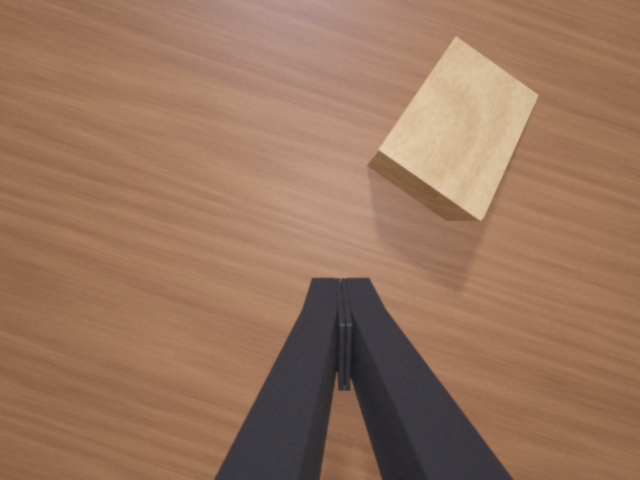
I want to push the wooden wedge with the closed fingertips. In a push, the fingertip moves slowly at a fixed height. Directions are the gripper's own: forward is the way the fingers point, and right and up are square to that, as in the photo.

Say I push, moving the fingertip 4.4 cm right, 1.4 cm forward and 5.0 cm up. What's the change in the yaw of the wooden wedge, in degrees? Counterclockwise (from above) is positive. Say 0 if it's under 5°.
28

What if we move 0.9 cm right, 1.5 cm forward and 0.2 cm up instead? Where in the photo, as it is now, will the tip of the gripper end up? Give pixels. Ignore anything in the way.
(360, 282)

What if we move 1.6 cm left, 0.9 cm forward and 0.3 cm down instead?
(295, 301)
